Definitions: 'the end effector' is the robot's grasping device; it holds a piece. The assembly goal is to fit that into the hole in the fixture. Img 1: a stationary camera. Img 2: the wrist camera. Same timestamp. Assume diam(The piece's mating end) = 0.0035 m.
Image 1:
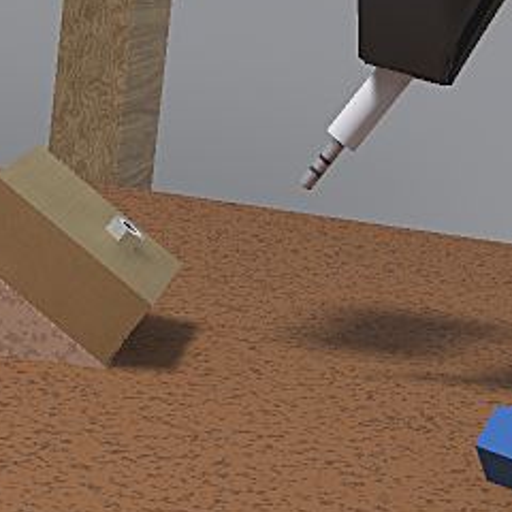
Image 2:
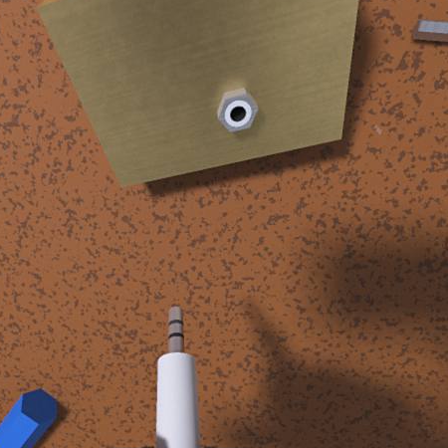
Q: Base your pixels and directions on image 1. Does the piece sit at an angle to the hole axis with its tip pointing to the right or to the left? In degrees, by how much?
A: right, 2 deg

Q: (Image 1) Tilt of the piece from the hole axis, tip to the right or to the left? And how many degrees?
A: right, 2 deg

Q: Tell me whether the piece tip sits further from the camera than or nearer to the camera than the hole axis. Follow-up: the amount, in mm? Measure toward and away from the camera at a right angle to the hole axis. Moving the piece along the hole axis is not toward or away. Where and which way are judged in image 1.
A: nearer, 22.4 mm

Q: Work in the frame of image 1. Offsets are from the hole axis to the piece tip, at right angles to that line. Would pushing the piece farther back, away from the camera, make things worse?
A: No

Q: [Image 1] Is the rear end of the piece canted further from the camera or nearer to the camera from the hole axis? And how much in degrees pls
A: further, 2 deg

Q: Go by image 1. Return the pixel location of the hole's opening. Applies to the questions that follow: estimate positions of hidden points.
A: [129, 227]

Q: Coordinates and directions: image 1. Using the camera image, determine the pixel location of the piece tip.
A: [303, 186]

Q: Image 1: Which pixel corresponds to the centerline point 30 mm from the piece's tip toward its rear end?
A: [382, 88]

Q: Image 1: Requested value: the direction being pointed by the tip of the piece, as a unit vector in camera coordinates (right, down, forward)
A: [-0.63, 0.77, 0.11]

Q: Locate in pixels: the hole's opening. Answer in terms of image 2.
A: [238, 114]

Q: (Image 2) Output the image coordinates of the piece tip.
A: [176, 309]

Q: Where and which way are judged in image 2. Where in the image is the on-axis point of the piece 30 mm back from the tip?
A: [178, 440]

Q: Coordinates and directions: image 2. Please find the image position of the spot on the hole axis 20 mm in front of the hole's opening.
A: [248, 158]

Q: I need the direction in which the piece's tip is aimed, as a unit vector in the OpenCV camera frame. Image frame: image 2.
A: [-0.02, -0.75, 0.67]

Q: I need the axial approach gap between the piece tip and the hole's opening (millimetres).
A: 38.9 mm

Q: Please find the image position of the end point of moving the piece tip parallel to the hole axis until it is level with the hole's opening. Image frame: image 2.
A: [176, 207]

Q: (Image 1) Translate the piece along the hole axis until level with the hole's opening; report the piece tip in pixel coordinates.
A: [199, 308]
